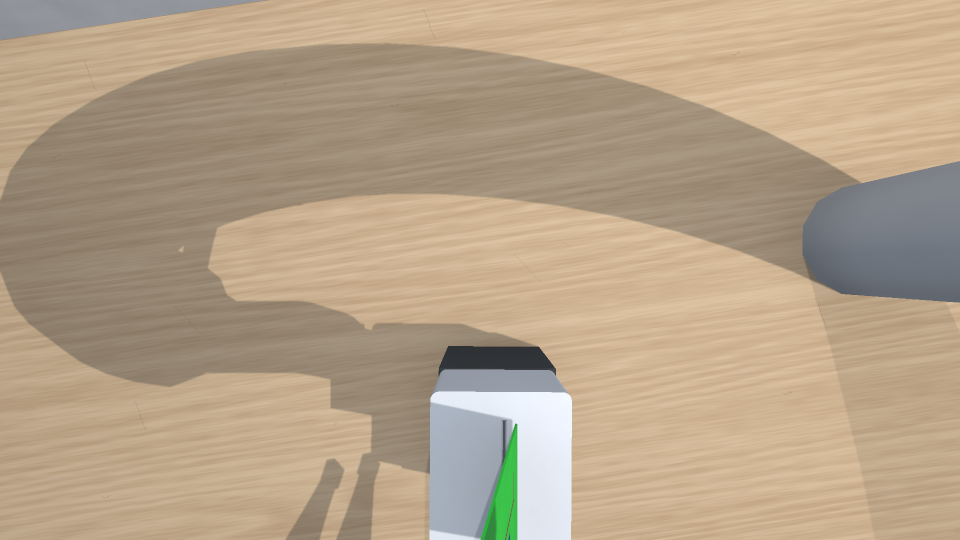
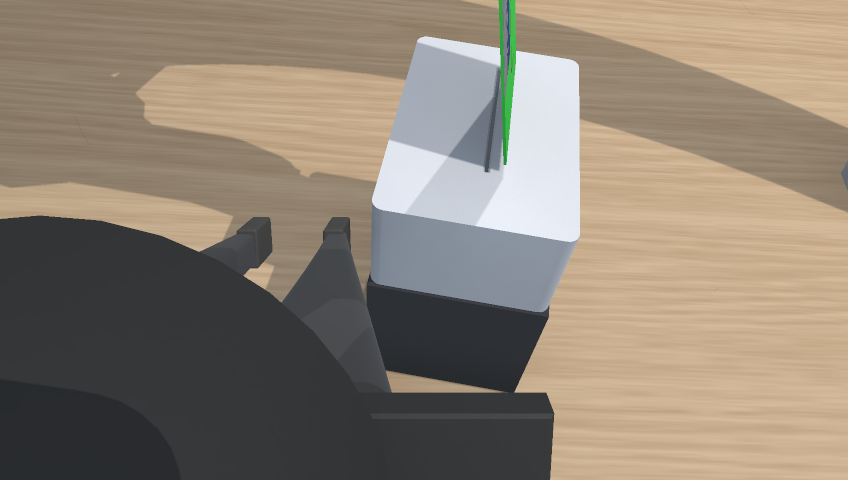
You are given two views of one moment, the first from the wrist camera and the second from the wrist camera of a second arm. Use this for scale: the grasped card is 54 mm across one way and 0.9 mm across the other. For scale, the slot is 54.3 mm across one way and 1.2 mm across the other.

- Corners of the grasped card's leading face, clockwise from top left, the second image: (513, 65), (515, 65), (506, 162), (503, 162)
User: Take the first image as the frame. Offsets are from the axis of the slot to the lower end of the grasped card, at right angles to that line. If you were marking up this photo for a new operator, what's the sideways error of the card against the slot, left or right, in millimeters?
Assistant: Right, 5.1 mm
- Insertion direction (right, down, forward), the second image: [-0.08, 0.62, 0.78]
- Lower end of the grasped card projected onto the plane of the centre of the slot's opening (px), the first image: (515, 482)
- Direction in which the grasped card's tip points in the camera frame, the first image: [0.20, 0.00, 0.98]
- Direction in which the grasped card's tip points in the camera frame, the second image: [0.12, 0.64, 0.76]
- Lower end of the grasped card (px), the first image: (516, 486)
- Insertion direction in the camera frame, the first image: [0.00, 0.00, 1.00]
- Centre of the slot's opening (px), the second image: (493, 115)
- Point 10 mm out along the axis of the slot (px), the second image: (498, 92)
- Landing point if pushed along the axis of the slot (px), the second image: (508, 117)
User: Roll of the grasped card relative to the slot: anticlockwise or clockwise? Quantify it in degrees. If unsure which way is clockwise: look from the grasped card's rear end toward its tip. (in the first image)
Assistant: 0 deg
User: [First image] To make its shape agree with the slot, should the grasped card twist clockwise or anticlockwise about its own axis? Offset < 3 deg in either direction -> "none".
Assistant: none
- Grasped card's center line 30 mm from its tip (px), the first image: (506, 531)
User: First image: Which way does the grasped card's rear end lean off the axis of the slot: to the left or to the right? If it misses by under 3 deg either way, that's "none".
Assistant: Left
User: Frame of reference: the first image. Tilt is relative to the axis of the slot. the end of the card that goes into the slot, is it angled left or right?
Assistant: right
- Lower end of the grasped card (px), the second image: (510, 110)
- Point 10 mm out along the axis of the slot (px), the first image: (505, 496)
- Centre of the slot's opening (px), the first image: (504, 483)
